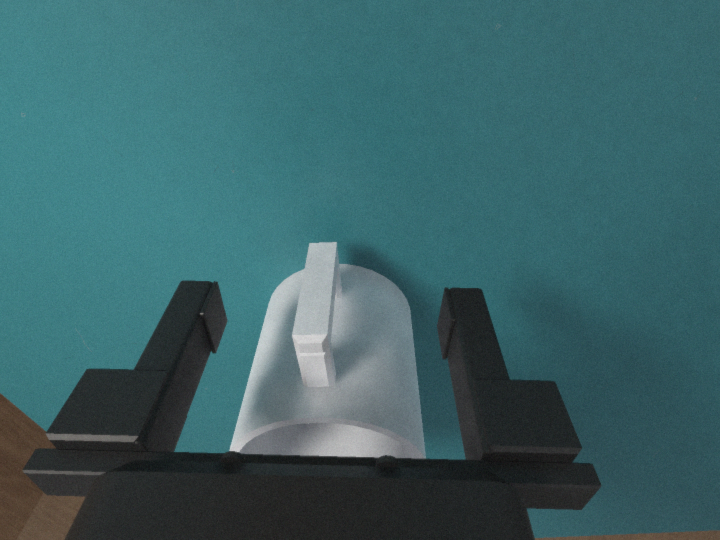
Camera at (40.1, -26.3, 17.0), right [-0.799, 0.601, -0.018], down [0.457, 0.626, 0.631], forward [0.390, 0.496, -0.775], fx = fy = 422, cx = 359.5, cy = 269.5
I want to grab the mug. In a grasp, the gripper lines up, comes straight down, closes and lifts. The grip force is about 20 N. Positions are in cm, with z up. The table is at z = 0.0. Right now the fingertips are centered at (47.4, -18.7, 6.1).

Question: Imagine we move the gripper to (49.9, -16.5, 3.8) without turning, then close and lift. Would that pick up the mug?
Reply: Yes

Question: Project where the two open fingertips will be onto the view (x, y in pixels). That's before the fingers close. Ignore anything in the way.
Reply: (234, 318) and (407, 323)

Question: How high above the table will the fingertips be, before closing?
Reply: 3.8 cm

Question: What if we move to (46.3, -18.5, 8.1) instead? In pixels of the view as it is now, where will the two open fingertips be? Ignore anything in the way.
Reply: (234, 335) and (483, 341)

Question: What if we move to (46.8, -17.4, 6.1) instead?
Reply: (260, 315) and (472, 321)

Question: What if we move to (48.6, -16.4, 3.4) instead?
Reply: (259, 302) and (434, 306)

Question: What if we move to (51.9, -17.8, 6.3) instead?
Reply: (163, 364) and (354, 369)

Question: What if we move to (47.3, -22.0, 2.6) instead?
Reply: (182, 187) and (386, 192)

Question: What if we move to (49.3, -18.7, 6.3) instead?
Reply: (185, 328) and (395, 334)

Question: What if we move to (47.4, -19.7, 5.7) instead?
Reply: (204, 276) and (424, 282)

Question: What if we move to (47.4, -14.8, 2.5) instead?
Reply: (305, 296) and (471, 301)
